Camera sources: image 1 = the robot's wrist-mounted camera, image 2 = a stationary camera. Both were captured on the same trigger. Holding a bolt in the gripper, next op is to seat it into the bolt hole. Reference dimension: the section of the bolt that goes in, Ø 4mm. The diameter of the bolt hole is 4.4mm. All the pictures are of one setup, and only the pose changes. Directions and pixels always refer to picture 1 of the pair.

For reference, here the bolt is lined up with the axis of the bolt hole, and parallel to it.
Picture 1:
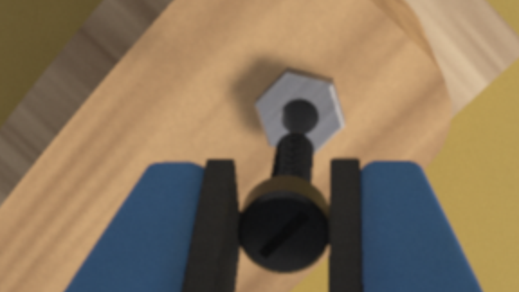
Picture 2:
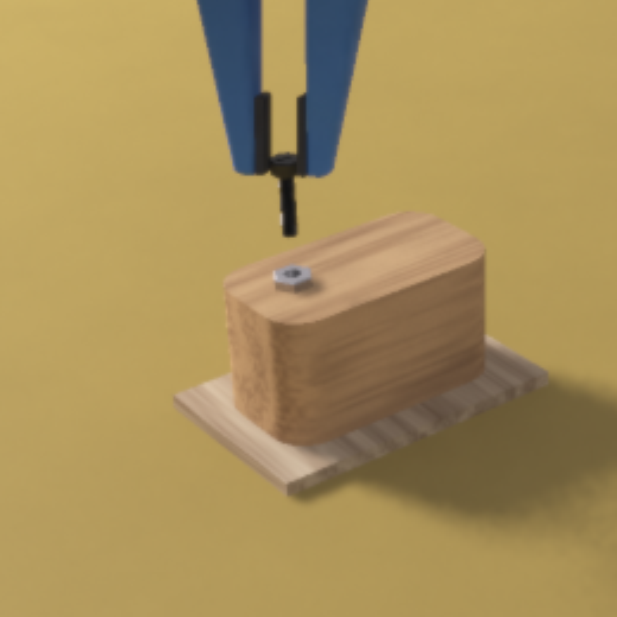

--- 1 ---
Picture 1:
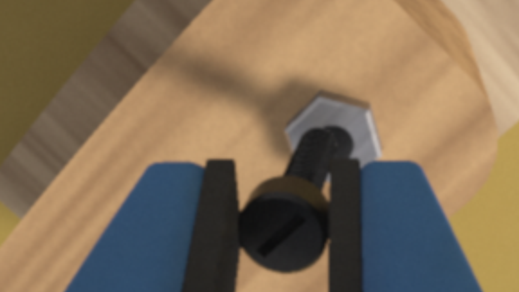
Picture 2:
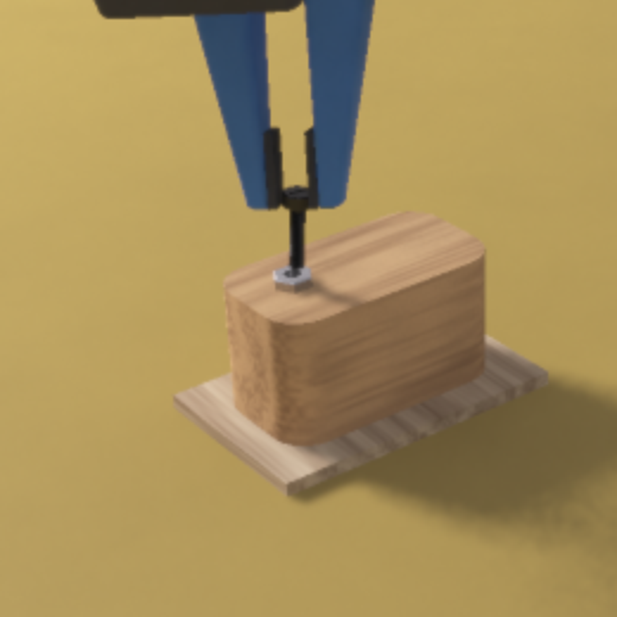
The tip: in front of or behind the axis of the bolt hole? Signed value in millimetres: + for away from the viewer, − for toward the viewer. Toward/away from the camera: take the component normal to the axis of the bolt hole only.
-0.7
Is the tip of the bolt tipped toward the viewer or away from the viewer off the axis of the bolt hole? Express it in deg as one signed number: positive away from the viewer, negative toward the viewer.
-2
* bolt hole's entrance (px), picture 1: [333, 144]
